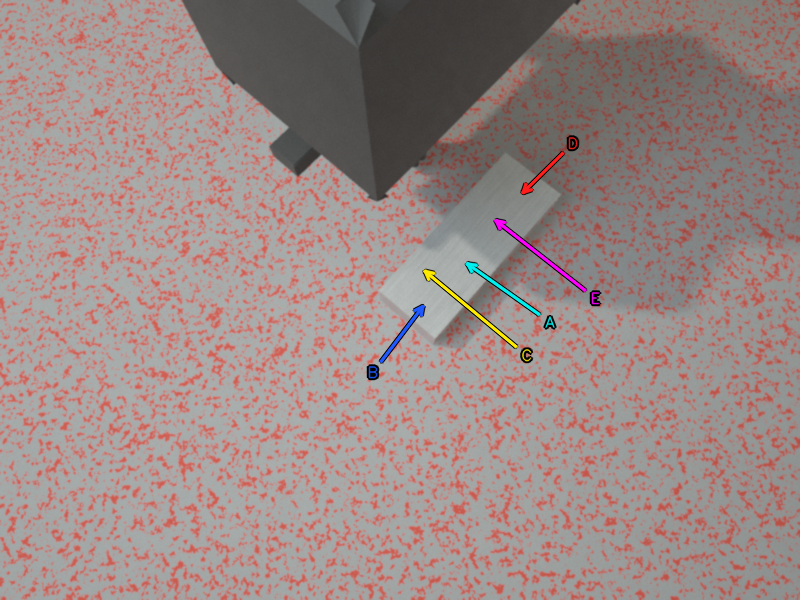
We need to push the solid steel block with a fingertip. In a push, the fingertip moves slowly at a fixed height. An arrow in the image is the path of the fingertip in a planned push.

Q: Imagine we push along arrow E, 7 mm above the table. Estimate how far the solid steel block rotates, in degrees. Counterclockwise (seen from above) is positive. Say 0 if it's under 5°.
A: 26
